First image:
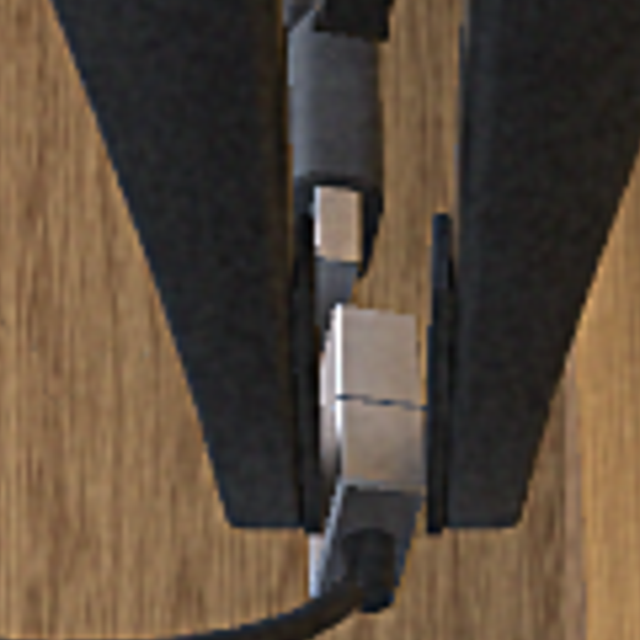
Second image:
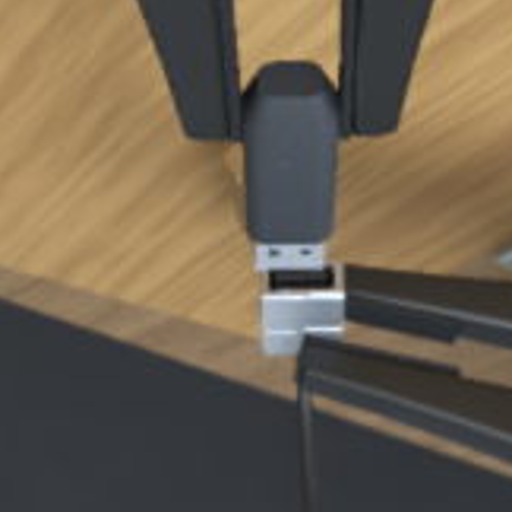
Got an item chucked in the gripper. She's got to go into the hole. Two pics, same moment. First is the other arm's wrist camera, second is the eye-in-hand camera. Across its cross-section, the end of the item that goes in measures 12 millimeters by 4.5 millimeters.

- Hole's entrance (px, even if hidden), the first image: (361, 371)
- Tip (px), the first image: (327, 307)
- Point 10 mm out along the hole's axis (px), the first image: (359, 306)
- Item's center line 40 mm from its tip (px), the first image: (330, 82)
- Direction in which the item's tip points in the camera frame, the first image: [0.01, 0.74, -0.68]
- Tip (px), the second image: (289, 258)
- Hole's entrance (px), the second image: (301, 278)
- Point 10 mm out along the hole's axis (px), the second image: (300, 250)
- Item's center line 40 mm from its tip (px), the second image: (290, 115)
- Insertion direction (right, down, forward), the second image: [0.01, 0.56, 0.83]
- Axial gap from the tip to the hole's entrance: 12 mm
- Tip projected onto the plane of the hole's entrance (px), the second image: (290, 291)
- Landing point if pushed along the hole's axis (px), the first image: (329, 383)
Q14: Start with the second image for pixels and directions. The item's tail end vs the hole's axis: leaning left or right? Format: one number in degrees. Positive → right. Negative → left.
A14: +1.4
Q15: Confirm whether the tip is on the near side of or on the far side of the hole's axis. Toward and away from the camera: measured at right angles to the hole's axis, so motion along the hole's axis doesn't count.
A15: Near side
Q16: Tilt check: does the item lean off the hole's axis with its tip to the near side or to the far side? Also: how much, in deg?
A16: Near side, 1.0 degrees
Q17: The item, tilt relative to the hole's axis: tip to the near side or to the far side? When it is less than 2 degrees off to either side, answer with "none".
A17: none
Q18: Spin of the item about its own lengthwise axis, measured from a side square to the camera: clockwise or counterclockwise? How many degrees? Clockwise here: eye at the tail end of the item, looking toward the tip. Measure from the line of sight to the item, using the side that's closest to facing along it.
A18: Counterclockwise, 1.7 degrees
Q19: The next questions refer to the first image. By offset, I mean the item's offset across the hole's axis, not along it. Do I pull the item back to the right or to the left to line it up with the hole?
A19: right
